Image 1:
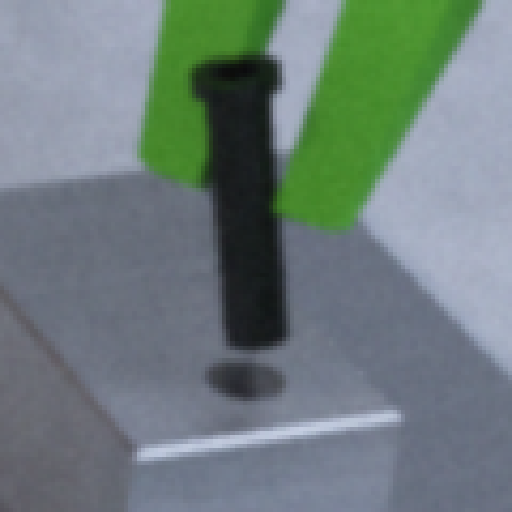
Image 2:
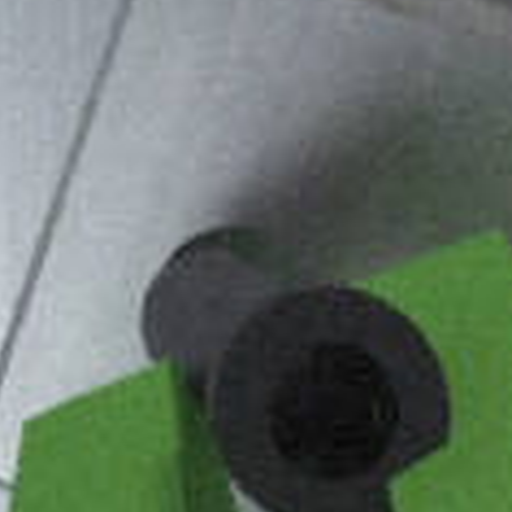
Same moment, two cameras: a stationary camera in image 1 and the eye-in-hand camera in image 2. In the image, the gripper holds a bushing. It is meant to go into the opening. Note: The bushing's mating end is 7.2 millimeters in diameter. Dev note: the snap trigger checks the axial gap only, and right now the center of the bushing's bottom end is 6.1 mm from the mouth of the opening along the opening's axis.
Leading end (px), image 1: (256, 337)
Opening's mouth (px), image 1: (245, 380)
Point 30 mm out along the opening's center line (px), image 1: (283, 136)
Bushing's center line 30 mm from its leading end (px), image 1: (236, 80)
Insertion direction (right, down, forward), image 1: [-0.02, 0.79, 0.61]
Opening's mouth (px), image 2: (234, 309)
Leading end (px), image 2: (209, 322)
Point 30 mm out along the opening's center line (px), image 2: (210, 448)
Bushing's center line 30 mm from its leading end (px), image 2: (326, 406)
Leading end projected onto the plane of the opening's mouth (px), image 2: (214, 298)
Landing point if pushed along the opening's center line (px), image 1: (249, 385)

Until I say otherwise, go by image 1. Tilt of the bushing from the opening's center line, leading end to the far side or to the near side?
Near side

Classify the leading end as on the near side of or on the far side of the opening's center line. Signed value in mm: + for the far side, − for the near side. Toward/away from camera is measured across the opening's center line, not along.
-1.1

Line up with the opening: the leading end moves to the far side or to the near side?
Far side

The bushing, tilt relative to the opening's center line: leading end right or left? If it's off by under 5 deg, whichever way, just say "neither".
Right

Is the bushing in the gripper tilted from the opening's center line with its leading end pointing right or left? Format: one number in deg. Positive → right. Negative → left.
12.2
